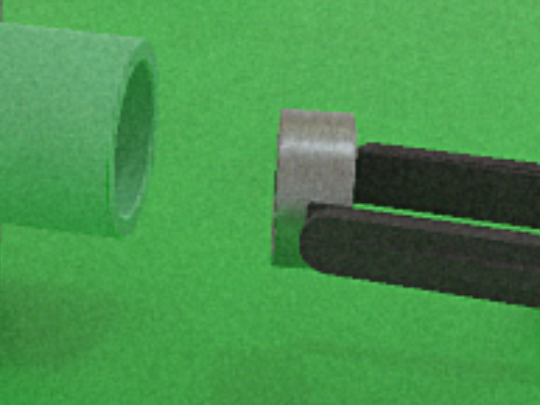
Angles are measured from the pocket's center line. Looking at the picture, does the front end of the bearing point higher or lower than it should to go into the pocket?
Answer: lower
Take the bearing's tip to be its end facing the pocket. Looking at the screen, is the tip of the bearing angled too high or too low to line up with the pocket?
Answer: Too low
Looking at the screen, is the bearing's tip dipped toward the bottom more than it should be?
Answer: Yes
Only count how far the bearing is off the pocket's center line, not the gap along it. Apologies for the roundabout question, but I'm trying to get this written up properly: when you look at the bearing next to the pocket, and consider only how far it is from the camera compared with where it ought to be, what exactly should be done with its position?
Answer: Move it farther from the camera
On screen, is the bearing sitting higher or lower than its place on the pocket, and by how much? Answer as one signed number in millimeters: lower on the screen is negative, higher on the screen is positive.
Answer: -5 mm
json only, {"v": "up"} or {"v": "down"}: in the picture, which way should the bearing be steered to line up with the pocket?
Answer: {"v": "up"}
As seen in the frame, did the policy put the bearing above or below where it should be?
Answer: Below
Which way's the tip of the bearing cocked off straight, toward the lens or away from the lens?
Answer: Toward
